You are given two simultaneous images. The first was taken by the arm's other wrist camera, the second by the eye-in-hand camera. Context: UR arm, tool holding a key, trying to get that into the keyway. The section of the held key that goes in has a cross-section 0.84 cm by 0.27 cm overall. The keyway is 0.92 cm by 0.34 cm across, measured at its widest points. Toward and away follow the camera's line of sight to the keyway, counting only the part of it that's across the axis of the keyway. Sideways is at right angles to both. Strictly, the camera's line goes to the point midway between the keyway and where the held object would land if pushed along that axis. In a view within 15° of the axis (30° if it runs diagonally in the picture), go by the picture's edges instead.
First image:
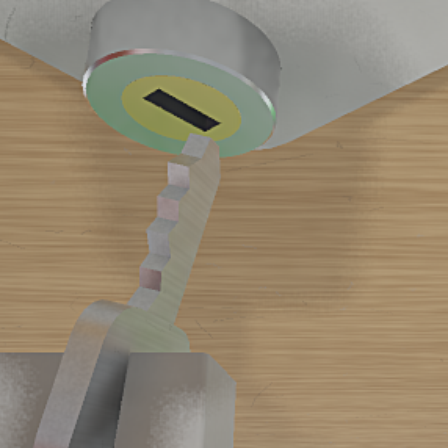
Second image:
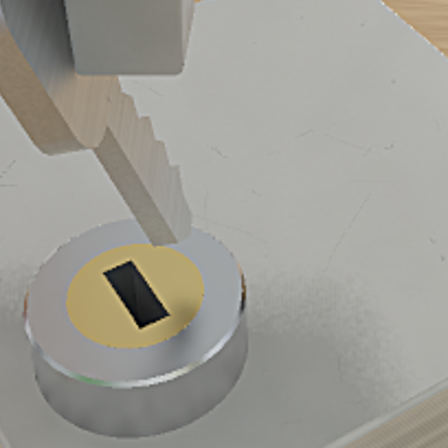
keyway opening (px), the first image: [182, 110]
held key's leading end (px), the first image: [204, 139]
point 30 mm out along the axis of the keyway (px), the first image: [157, 327]
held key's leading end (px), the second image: [179, 227]
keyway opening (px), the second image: [135, 293]
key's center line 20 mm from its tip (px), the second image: [106, 104]
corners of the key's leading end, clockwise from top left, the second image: [168, 219], [192, 215], [190, 235], [166, 239]
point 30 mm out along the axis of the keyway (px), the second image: [108, 71]
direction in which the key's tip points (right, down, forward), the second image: [0.24, 0.67, 0.70]
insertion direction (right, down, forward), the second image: [-0.03, 0.79, 0.61]
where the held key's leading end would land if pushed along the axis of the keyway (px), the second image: [183, 270]
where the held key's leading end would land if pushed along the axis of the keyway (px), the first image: [209, 94]
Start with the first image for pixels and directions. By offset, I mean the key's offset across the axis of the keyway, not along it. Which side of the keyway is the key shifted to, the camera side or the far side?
The camera side, 4.9 mm.
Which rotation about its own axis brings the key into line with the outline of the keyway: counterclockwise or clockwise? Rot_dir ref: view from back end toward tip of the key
counterclockwise
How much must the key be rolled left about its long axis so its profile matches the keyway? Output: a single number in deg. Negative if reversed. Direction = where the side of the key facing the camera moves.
34
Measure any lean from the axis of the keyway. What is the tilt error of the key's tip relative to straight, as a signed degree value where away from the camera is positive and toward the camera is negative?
-14°
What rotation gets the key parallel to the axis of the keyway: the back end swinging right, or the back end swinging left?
right
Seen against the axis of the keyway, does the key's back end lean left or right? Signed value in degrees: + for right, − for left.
-11
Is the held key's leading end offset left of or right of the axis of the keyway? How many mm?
2.9 mm right
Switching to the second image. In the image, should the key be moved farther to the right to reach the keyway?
No
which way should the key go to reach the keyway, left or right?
left
